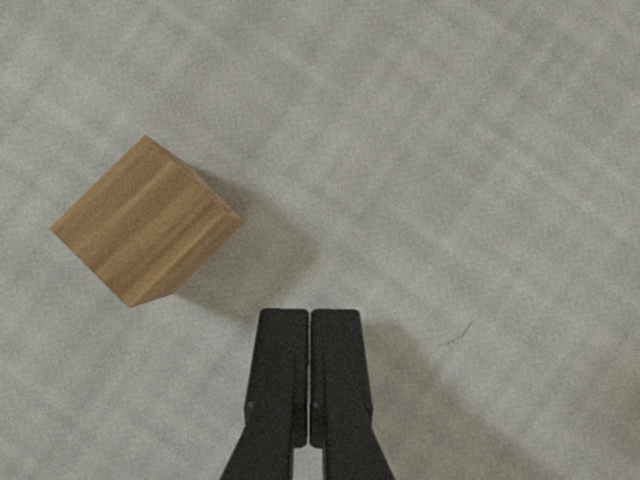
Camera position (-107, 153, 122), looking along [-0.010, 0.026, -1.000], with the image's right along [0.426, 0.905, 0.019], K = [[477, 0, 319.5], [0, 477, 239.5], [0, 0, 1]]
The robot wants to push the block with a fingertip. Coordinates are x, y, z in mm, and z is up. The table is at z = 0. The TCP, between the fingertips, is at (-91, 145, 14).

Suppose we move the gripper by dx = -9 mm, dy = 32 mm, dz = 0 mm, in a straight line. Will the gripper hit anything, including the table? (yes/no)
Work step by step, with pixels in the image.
Path of the gripper's tip: (309, 328) to (420, 232)
Height above the table: 14 mm to 14 mm
Nothing is in the way.
Answer: no
